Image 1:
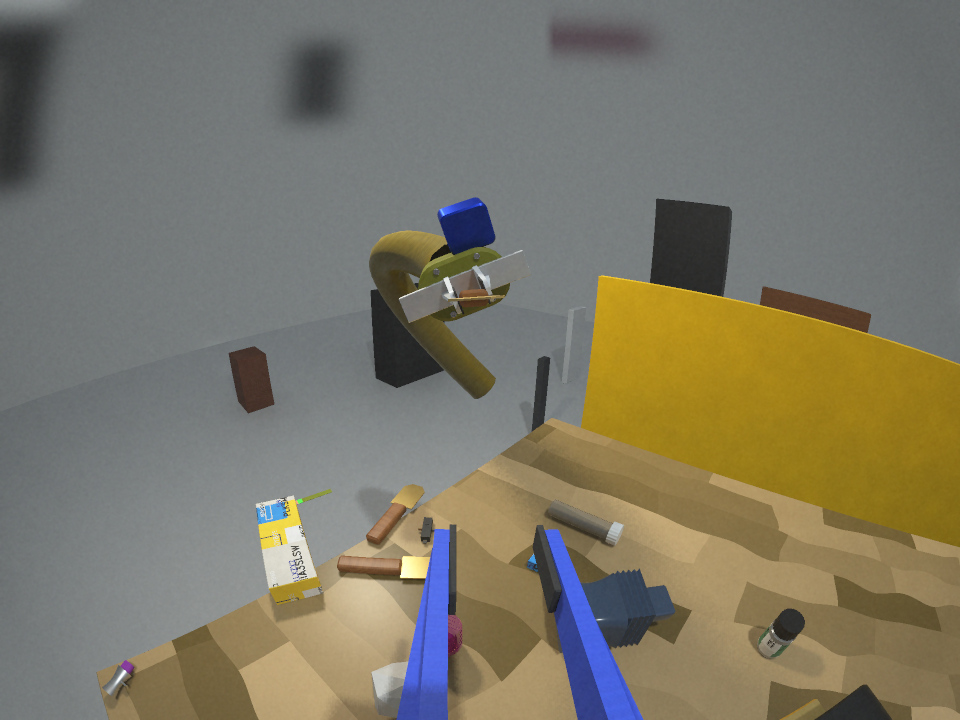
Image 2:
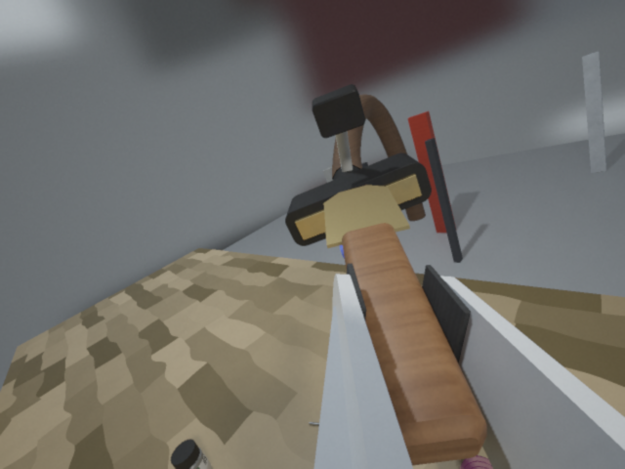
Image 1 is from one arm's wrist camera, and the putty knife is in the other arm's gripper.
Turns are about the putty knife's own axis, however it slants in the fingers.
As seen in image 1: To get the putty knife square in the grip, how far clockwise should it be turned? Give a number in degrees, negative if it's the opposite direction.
-17.6
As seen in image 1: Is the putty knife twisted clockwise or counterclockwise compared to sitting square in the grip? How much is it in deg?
17.6° clockwise
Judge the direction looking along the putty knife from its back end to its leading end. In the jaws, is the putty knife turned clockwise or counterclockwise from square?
counterclockwise
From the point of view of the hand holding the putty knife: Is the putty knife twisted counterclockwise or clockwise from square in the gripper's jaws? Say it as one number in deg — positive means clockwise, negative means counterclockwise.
-17.6
